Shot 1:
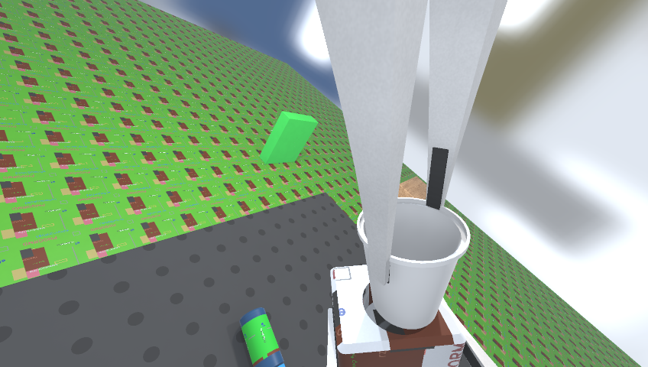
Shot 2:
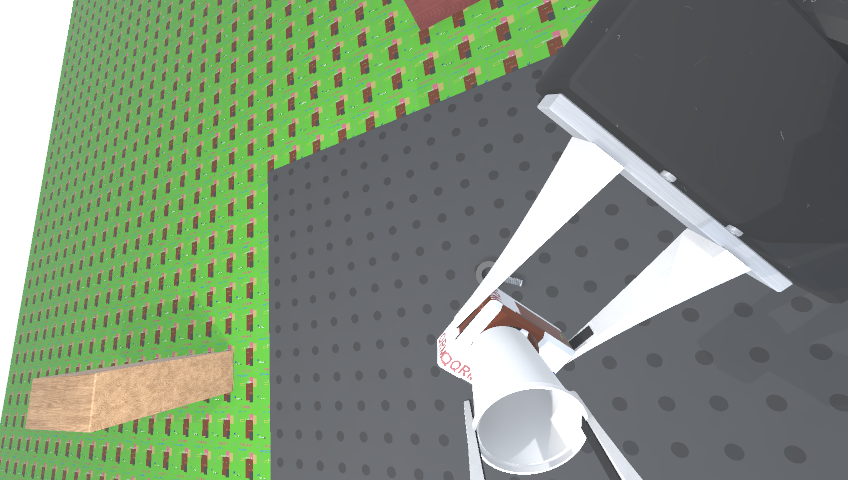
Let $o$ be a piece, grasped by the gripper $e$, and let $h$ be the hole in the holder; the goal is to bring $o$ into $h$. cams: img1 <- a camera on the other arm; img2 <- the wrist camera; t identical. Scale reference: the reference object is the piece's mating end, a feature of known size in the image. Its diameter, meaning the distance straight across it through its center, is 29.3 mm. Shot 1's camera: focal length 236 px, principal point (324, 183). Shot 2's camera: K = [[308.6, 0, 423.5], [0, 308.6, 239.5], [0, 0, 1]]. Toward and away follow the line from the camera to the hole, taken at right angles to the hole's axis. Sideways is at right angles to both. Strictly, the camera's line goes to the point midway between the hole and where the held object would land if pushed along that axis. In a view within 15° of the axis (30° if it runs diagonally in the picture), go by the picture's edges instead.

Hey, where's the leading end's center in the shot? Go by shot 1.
(403, 298)
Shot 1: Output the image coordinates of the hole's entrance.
(396, 301)
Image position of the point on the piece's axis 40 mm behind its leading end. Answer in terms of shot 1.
(409, 231)
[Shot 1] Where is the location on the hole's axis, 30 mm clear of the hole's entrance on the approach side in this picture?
(400, 252)
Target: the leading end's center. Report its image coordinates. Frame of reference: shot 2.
(500, 351)
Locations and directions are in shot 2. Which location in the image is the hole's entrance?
(506, 353)
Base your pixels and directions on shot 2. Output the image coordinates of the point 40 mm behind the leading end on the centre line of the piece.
(526, 423)
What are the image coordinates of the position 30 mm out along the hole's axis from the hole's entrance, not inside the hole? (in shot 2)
(523, 403)
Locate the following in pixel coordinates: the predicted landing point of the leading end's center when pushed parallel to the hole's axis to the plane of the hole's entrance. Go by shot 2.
(499, 350)
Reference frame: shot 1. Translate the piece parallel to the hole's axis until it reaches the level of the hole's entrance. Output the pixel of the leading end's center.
(403, 299)
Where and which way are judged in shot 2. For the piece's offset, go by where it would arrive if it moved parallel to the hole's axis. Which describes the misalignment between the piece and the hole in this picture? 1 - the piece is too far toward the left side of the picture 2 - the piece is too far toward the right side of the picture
1
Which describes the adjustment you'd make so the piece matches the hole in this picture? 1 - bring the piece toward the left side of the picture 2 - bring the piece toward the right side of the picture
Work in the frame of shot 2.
2
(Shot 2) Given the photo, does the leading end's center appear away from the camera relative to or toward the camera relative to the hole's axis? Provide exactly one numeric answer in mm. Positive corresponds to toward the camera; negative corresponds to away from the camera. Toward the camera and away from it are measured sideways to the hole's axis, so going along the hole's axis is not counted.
2.6
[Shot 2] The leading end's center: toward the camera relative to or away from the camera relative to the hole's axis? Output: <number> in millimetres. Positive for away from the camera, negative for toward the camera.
-2.6
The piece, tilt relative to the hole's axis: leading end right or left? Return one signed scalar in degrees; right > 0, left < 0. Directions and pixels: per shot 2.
-2
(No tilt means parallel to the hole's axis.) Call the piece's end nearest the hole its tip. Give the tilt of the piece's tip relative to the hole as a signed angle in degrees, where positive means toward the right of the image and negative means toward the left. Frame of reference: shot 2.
-2°
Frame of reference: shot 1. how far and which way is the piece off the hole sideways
3.2 mm right
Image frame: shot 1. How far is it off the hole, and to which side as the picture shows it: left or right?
3.2 mm to the right
